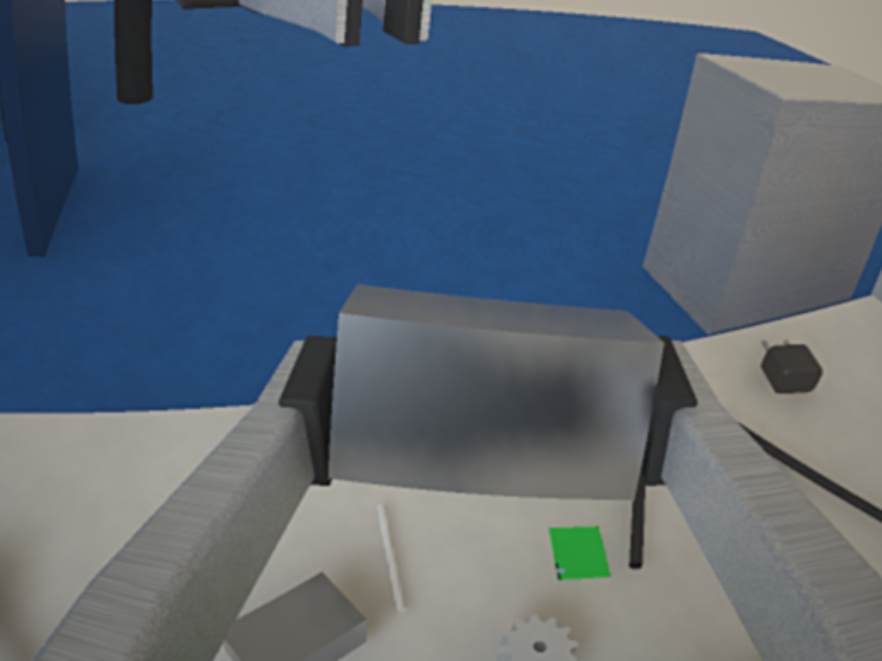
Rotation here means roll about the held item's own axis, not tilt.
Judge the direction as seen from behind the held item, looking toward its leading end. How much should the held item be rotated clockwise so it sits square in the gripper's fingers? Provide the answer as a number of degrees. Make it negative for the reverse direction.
-7
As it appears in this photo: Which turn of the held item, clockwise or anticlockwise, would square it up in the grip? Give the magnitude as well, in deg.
anticlockwise, 7 degrees
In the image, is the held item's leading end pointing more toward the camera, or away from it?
away
